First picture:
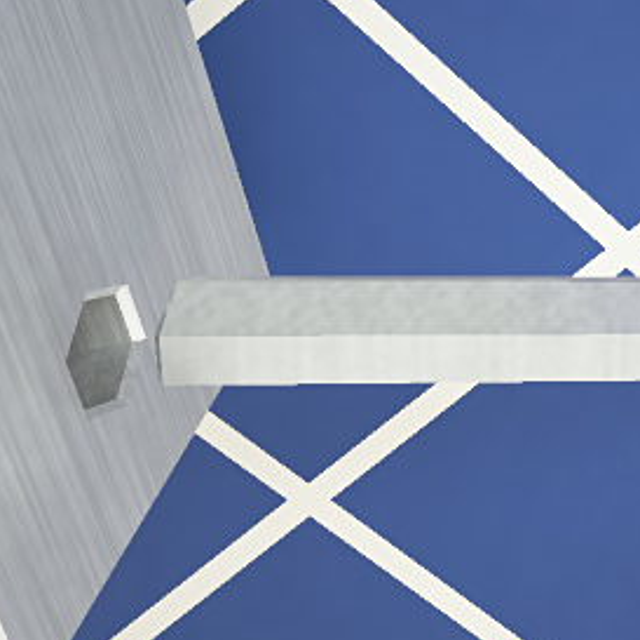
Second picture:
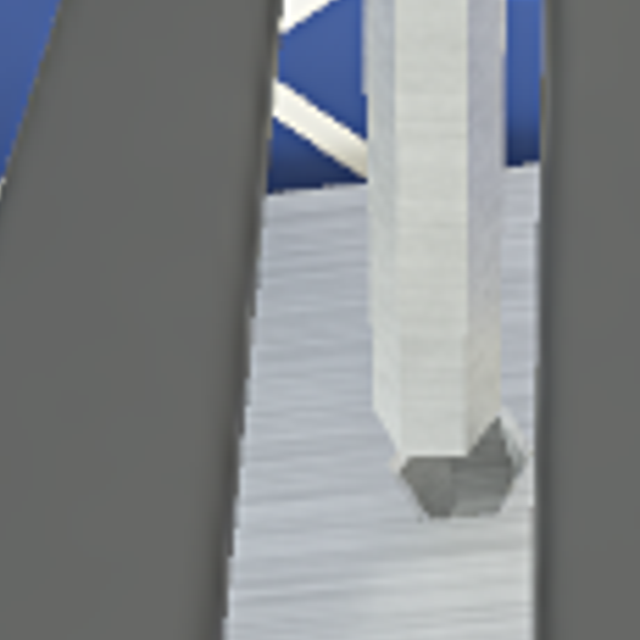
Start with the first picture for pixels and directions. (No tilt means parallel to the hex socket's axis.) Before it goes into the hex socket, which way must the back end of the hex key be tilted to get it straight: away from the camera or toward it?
The back end must be tilted 7° toward the camera.
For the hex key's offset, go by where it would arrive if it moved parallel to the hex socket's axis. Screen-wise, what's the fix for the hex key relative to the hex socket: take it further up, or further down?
Take it further down on the screen.
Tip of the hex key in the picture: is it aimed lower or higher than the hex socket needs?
higher
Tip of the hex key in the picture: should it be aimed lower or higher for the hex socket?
lower
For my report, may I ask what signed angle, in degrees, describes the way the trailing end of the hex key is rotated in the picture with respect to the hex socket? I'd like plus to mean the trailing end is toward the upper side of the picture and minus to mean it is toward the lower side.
-9°
